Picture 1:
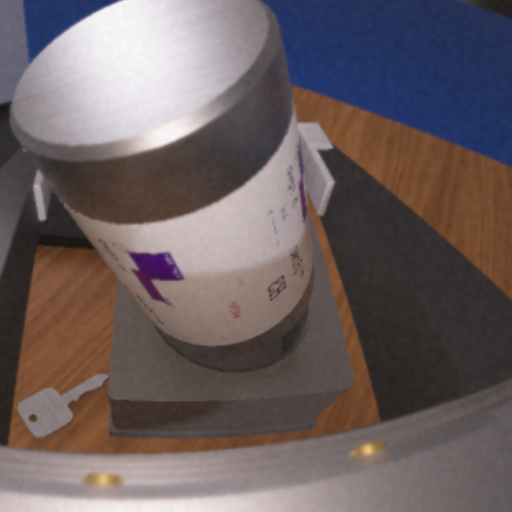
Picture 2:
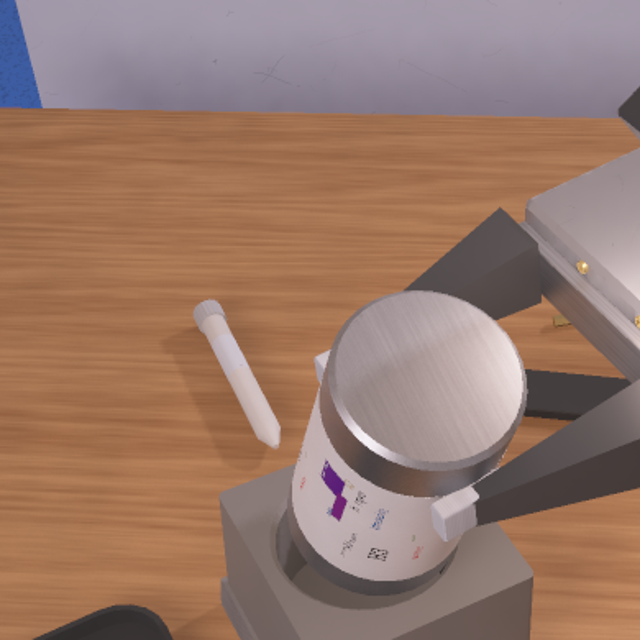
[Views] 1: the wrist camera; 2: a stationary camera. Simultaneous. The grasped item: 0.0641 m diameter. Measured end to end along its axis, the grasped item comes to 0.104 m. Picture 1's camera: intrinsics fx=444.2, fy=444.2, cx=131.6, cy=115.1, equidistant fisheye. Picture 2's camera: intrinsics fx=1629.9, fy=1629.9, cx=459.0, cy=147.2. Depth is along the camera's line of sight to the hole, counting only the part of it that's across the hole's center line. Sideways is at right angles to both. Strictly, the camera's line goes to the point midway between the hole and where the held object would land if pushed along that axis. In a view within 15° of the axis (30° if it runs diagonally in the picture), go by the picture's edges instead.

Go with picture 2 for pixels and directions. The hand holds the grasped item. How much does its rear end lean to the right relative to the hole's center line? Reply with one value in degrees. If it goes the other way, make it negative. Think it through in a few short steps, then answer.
Leading end at (374, 513)
50 mm back along its center line: (398, 451)
If it were straight, that would be at (371, 414)
The difference has a component of 25.8 px to the right
At about 2.92 px/mm, that's 25.8 / 2.92 = 8.8 mm
Its rear end leans asin(8.8 / 50) = 10° that way, so its leading end points to the left
=> +10
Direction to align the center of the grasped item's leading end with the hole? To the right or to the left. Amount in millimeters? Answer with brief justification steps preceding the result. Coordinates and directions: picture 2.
Leading end at (374, 513), hole at (364, 533)
Gap along the axis ≈ 13.0 mm
Pushed straight in, it lands at (374, 537)
Its miss has a component of 9.9 px to the right
Scale that way ≈ 2.72 px/mm
Offset = 9.9 / 2.72 = 3.6 mm
=> Left, 3.6 mm
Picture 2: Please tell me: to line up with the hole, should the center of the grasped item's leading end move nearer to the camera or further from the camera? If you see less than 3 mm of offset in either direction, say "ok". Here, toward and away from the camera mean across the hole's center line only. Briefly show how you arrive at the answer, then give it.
Picture 2: leading end at (374, 513), hole at (364, 533)
Picture 1: leading end at (230, 281), hole at (232, 293)
Let g be the gap along the axis, d the offset away from picture 2's camera, and s the offset to the right in picture 2
s ≈ 3.6 mm
In picture 2 it looks 7.0 mm out along the axis: 0.66 g + 0.75 d = 7.0
In picture 1 it looks -2.3 mm across the axis (right is positive): 1.0 d - 0.07 s = -2.3
Solving: g = 12.9 mm, d = -2.0 mm
=> ok
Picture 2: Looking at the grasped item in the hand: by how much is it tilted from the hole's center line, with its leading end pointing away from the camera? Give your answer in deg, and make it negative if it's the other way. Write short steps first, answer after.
Leading end at (374, 513)
50 mm back along its center line: (398, 451)
If it were straight, that would be at (371, 414)
The difference has a component of 32.0 px nearer to the camera
At about 2.1 px/mm, that's 32.0 / 2.1 = 15.2 mm
Its rear end leans asin(15.2 / 50) = 18° that way, so its leading end points further from the camera
=> +18
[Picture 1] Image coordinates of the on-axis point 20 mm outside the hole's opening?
(241, 266)
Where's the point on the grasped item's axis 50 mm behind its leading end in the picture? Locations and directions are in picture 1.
(197, 201)
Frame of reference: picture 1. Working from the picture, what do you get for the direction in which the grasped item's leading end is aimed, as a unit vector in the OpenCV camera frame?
[0.35, 0.74, 0.57]
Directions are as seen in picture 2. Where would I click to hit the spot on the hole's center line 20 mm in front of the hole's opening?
(363, 495)
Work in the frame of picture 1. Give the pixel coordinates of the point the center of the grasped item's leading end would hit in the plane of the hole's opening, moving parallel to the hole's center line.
(224, 298)
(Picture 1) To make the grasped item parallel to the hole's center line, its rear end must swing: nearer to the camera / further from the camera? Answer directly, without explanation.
Further
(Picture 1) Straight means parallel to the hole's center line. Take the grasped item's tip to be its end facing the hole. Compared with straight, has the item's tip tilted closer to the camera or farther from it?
Farther from the camera.
